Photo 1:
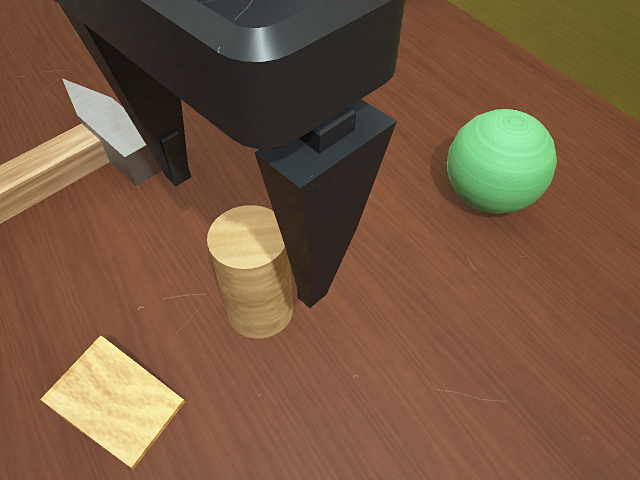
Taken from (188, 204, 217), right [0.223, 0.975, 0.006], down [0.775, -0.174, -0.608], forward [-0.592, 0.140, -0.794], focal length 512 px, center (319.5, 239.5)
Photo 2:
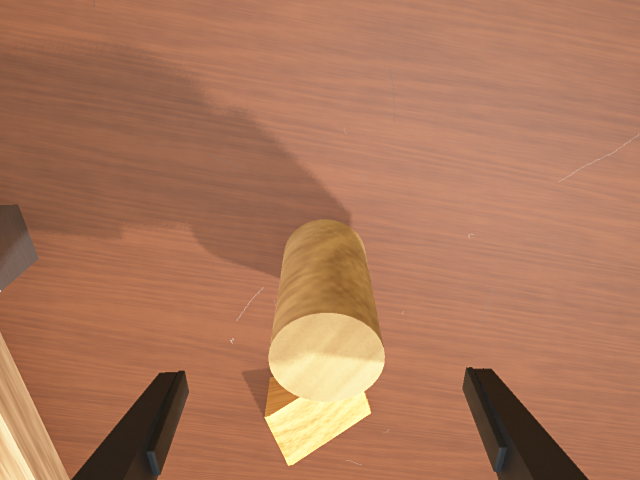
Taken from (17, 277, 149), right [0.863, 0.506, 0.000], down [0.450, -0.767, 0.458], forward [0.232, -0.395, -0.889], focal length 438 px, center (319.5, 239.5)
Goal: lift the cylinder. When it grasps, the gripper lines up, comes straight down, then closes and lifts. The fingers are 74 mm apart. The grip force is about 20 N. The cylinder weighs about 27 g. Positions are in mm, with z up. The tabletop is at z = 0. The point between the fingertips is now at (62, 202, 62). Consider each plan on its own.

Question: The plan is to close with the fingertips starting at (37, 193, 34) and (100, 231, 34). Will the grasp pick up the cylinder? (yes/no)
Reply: yes

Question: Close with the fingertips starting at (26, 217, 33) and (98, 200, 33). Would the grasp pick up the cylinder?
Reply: Yes.

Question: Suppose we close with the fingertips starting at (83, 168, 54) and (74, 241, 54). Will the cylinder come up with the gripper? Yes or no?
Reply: No

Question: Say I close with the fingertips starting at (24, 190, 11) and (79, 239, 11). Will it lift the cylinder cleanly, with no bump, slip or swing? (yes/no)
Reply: yes

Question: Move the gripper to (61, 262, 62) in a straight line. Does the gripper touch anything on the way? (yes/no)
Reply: no

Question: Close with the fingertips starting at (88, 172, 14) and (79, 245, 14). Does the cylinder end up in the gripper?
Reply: No

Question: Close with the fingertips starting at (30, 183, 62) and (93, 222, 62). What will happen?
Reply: The fingers miss it, and close on air.

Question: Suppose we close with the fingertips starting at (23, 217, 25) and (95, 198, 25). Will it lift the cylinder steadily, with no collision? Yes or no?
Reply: Yes

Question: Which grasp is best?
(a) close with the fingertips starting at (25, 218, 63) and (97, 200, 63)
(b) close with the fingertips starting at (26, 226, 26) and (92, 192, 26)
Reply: (b)

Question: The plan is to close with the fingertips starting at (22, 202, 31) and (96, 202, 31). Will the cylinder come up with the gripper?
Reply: Yes.
